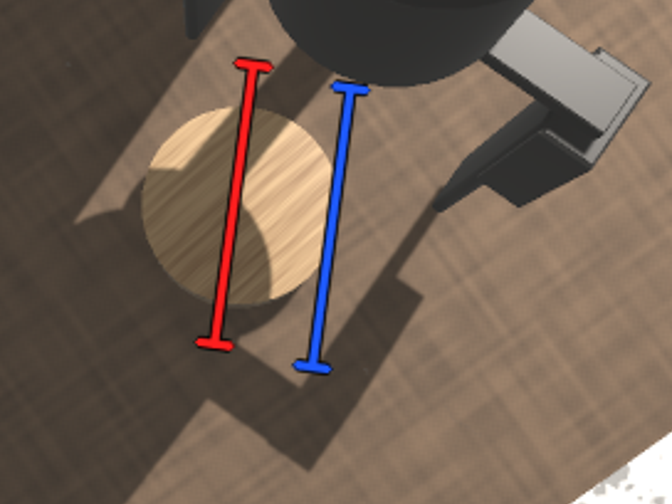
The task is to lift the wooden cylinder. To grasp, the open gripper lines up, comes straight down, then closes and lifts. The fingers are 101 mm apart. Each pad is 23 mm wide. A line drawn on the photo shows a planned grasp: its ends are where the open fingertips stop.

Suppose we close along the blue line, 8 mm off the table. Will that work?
No.
